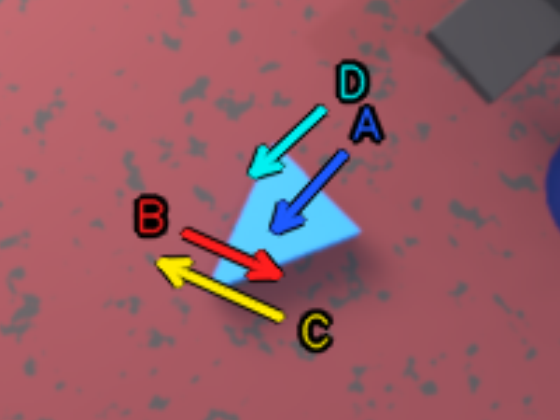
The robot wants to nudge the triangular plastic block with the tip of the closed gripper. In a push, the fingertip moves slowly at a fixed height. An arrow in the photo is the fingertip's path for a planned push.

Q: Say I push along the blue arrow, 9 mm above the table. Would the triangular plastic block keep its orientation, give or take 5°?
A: Yes.
